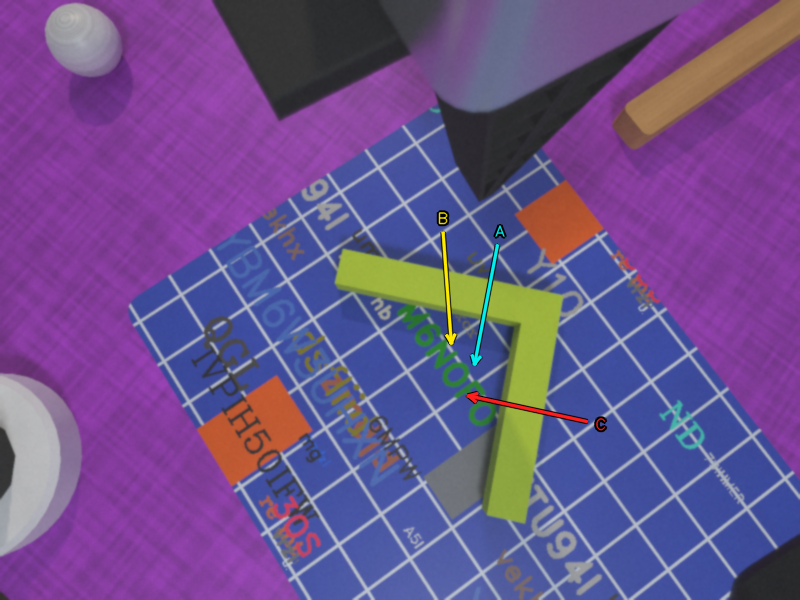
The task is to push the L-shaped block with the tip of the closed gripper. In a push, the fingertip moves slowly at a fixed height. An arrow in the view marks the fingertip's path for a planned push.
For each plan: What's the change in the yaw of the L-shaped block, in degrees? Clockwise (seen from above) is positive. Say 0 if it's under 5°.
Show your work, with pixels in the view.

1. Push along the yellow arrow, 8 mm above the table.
Center of mass: [479, 348]
Path: [443, 232] to [451, 342]
Looking along the push, its line passes 14 mm right of the center of mass.
Pushing on the right turns it counterclockwise.
Answer: -15
